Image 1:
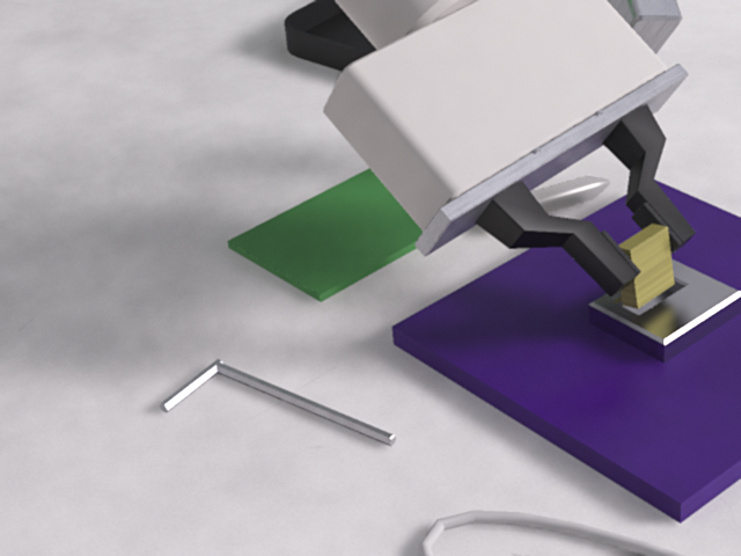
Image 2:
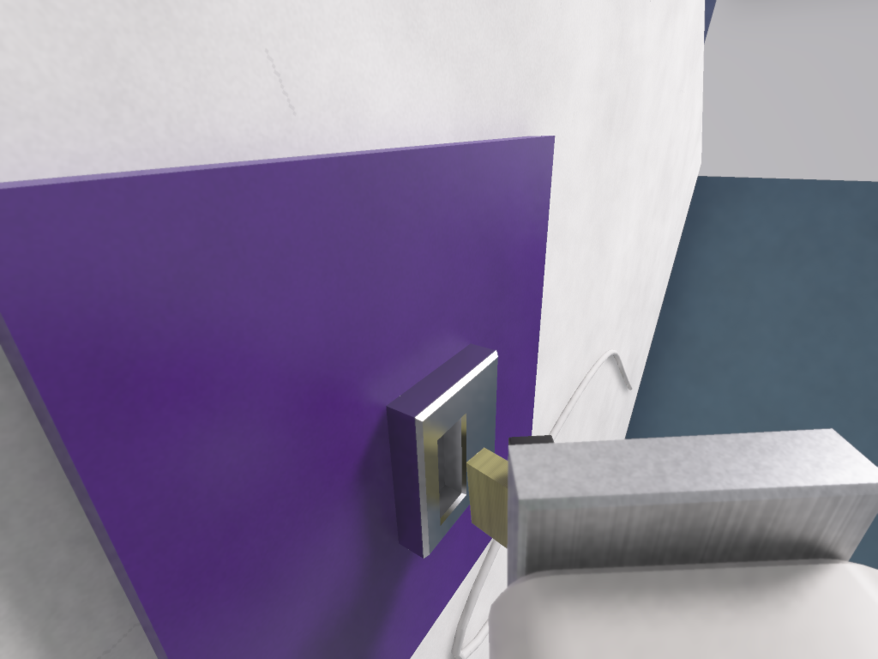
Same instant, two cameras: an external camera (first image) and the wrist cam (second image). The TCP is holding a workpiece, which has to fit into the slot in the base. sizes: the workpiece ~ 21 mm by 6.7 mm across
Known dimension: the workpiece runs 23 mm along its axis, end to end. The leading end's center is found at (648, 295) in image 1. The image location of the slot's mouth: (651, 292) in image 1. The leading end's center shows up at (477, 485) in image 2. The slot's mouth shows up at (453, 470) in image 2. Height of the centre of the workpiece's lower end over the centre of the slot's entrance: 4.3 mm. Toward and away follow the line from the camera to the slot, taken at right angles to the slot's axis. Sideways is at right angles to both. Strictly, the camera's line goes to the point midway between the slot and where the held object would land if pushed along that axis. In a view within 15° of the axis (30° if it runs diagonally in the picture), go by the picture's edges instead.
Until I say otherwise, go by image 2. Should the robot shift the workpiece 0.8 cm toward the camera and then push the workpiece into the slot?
No. Tilt the workpiece's rear end 7° up in the image and 8° away from the camera, pivoting on its leading end. Turn it 4° clockwise, as seen from its rear end. Then make that move, and guide it straight in.
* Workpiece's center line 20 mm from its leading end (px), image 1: (642, 243)
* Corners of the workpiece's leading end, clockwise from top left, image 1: (622, 305), (659, 280), (674, 284), (638, 309)
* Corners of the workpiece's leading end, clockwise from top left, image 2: (465, 462), (483, 447), (487, 506), (470, 522)
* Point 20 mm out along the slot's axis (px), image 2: (528, 504)
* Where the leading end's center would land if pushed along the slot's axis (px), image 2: (462, 479)
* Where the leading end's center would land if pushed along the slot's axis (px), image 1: (648, 305)

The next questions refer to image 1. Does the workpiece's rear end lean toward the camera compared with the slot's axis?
No

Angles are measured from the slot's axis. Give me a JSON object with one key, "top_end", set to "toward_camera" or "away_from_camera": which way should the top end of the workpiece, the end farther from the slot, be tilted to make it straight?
{"top_end": "toward_camera"}
